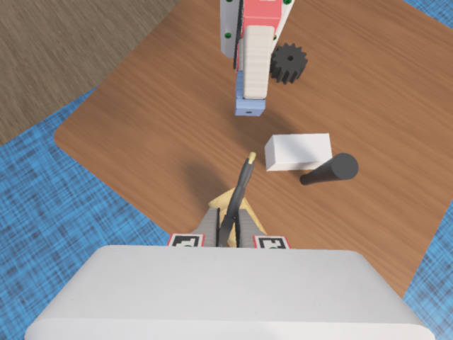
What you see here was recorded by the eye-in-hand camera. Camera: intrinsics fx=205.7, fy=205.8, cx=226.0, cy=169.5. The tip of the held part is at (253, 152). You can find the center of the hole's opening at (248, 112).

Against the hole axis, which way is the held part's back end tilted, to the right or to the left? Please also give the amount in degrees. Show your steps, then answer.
Leading end at (253, 152)
50 mm back along its center line: (227, 224)
If it were straight, that would be at (251, 229)
The difference has a component of 23.9 px to the left
At about 1.53 px/mm, that's 23.9 / 1.53 = 15.6 mm
Its back end leans asin(15.6 / 50) = 18° that way, so its leading end points to the right
Answer: Left, 18°
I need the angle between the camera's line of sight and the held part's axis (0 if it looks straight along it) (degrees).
83°
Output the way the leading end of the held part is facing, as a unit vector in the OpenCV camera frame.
[0.34, -0.94, 0.00]
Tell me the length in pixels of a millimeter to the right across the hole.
1.5
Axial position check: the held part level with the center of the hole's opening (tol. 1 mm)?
No
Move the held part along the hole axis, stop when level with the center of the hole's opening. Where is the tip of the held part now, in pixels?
(254, 111)
